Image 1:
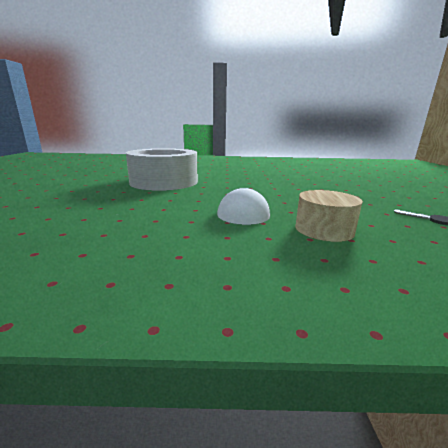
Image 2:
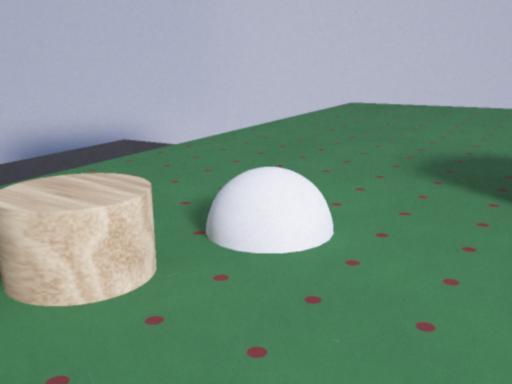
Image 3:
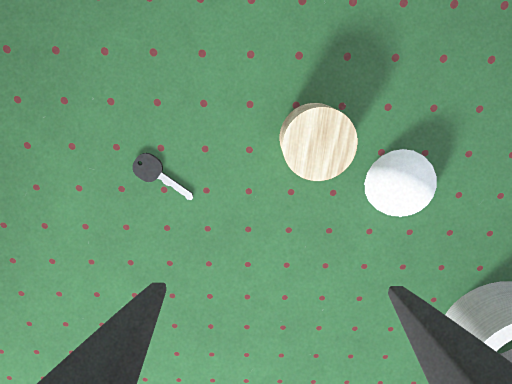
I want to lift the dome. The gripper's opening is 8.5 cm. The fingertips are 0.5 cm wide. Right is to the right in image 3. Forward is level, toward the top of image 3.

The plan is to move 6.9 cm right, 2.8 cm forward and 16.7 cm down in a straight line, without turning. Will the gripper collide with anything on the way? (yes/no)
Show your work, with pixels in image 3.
Path of the gripper's tip: (277, 288) to (349, 135)
Height above the table: 16.3 cm to -0.4 cm
After 14.5 cm, a finger hits the cylinder at (283, 148).
Answer: yes
